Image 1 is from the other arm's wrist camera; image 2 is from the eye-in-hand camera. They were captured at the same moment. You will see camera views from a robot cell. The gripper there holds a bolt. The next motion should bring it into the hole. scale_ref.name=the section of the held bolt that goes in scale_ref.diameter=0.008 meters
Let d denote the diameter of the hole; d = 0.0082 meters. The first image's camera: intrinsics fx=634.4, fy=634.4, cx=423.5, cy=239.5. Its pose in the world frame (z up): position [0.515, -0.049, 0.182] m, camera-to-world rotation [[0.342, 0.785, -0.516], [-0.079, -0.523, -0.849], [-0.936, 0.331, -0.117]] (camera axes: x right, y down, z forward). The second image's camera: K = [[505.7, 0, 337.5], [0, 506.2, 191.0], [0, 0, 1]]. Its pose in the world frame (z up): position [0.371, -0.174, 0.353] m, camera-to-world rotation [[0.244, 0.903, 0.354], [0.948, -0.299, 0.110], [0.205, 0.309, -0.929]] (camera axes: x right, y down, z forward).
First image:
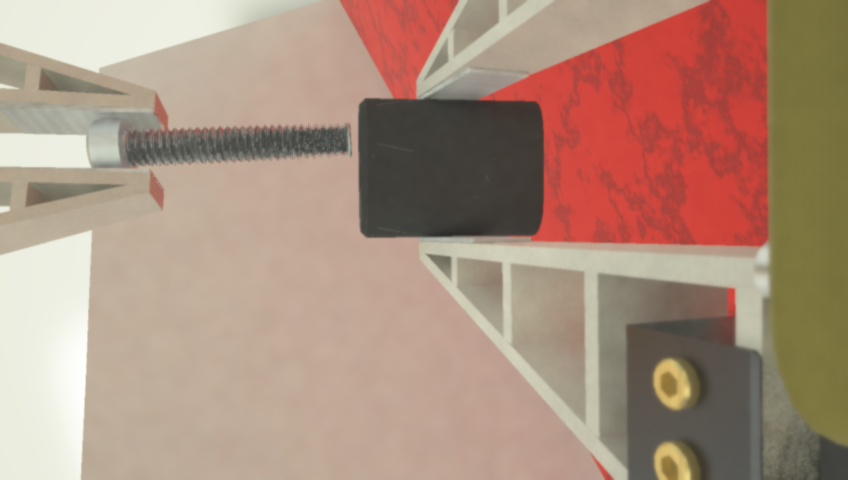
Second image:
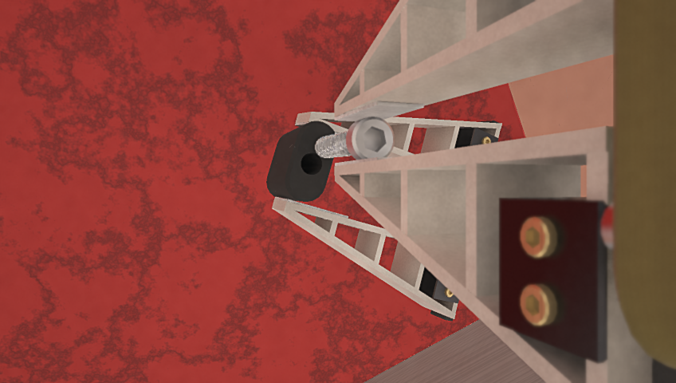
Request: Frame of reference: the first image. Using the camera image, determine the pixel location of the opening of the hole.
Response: (359, 173)
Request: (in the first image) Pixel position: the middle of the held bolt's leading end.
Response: (350, 139)
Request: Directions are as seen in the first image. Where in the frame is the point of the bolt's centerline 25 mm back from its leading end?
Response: (233, 144)
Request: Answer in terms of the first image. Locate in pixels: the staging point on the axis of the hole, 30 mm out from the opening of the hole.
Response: (220, 173)
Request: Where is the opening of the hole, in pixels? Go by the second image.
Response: (311, 163)
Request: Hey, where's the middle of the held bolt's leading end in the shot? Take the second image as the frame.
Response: (324, 147)
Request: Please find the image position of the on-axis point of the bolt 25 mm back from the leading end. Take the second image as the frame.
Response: (344, 144)
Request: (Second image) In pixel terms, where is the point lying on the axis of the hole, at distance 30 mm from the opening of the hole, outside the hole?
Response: (336, 159)
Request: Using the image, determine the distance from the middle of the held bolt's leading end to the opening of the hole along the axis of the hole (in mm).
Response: 1.9 mm
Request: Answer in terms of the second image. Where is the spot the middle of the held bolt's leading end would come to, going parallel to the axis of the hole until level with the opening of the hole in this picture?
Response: (323, 147)
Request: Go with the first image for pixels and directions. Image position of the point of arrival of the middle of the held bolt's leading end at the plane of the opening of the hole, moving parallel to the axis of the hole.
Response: (359, 139)
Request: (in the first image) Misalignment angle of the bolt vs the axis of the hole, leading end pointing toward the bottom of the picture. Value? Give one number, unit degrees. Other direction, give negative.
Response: -3
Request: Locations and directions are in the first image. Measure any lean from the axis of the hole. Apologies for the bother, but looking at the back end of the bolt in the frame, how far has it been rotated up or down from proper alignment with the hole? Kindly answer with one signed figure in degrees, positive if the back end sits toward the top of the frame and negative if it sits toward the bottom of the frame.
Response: -3°
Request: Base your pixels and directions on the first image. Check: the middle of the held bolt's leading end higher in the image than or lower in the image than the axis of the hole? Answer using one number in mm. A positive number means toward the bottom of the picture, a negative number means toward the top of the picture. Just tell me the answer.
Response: -7.4
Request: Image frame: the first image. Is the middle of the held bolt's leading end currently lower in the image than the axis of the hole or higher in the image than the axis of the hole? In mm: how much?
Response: higher, 7.4 mm
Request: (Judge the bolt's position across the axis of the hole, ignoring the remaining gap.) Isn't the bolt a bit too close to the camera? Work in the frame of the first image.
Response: Yes
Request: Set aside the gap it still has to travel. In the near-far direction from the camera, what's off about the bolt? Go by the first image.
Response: It's too near the camera.
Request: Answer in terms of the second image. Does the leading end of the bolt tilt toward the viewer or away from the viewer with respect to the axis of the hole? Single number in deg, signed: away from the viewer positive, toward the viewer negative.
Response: 2
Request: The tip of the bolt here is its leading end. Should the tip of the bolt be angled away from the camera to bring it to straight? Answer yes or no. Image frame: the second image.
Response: no
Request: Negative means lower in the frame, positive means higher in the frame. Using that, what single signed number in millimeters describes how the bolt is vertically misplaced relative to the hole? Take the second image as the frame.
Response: +4.8 mm
